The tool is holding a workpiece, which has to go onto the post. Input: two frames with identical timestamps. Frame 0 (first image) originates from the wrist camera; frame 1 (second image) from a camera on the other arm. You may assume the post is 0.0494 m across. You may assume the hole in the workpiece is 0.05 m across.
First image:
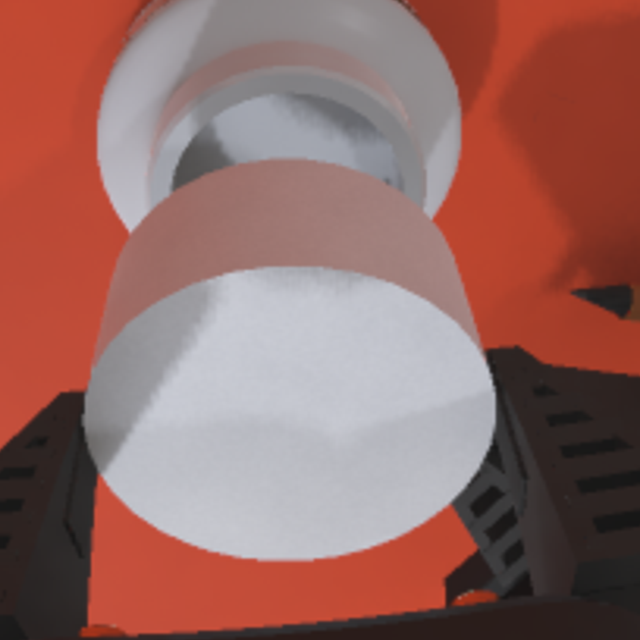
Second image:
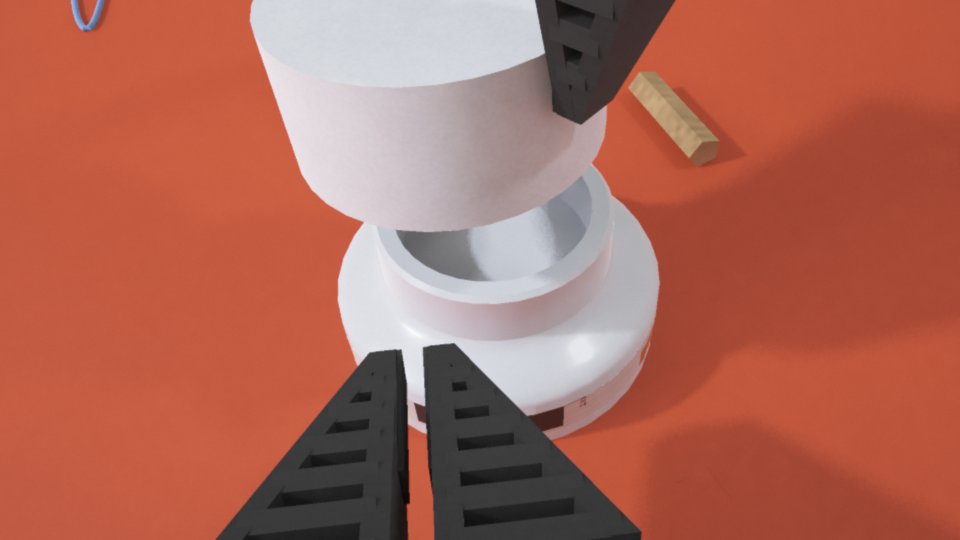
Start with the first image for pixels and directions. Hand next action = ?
Tilt the workpiece's tail end 2.4 degrees right, pivoting on its leading end. Move the workpiece 2 mm right and 7 mm closer to the camera. Then guide it straight on.
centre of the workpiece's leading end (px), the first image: (285, 315)
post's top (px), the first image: (287, 201)
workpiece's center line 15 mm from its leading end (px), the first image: (288, 380)
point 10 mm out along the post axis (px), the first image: (291, 231)
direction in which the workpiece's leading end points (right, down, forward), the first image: [-0.09, -0.58, 0.81]
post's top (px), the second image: (491, 205)
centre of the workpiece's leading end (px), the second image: (450, 124)
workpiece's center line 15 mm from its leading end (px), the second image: (439, 49)
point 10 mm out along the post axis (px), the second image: (489, 168)
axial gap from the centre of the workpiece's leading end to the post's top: 23 mm
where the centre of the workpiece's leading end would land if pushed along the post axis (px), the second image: (461, 217)
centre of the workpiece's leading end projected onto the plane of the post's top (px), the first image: (277, 234)

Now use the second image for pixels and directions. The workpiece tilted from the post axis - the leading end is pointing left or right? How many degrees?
1.4 degrees right
